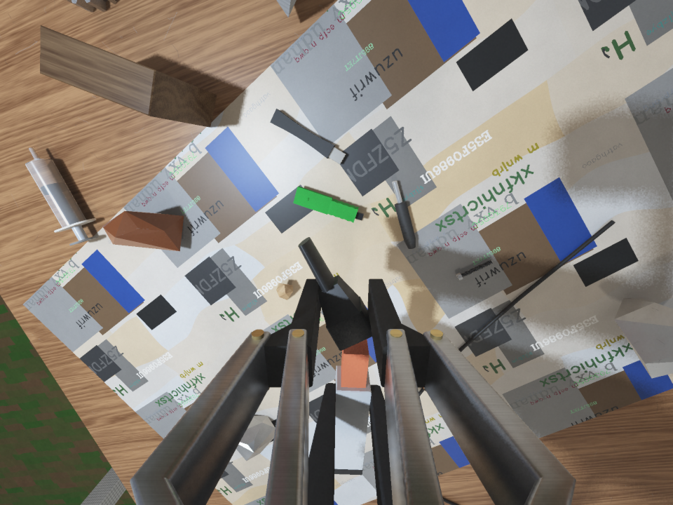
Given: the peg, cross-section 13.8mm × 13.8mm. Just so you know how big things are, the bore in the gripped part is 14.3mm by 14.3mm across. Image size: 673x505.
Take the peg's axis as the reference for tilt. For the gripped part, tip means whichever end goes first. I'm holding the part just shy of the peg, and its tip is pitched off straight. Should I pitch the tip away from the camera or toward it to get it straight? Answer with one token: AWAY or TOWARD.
AWAY

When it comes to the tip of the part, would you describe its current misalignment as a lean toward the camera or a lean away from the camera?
Toward

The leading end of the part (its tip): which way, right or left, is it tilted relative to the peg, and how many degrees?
Right, 32°

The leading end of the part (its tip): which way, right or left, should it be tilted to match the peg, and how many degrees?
Left, 32°

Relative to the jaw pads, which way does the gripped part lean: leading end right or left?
Right

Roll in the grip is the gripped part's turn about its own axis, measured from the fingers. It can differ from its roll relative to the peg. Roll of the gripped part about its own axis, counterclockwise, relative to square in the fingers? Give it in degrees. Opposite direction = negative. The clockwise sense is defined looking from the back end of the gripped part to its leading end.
-2

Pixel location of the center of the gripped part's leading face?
[356, 333]

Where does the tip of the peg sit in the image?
[355, 345]

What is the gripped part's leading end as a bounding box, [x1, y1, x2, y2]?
[339, 317, 375, 352]

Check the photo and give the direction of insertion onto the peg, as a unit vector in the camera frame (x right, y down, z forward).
[-0.05, 0.94, 0.35]

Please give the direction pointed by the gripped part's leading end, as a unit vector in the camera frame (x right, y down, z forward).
[0.47, 0.86, 0.18]

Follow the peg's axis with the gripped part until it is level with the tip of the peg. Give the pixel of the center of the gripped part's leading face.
[355, 345]

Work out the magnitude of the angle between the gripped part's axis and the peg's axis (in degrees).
32

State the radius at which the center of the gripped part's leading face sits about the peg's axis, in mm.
0.1
